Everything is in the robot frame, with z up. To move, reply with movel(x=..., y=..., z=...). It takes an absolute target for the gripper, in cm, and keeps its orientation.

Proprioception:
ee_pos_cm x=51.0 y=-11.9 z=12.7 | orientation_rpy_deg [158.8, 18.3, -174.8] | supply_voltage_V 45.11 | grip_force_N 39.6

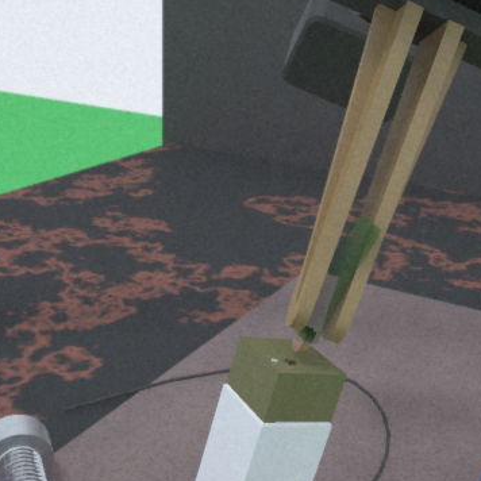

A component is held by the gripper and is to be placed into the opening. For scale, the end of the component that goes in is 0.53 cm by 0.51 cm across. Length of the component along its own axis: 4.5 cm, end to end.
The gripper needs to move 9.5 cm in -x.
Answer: movel(x=41.5, y=-11.9, z=12.7)
